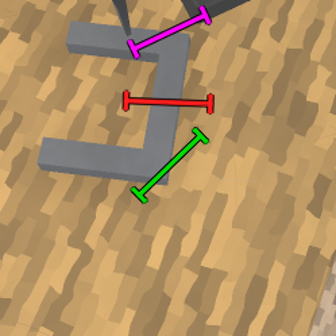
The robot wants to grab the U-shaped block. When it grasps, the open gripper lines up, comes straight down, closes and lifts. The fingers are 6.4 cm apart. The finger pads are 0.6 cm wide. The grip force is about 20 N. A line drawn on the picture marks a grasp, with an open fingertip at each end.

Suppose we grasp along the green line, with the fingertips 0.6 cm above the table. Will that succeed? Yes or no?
No
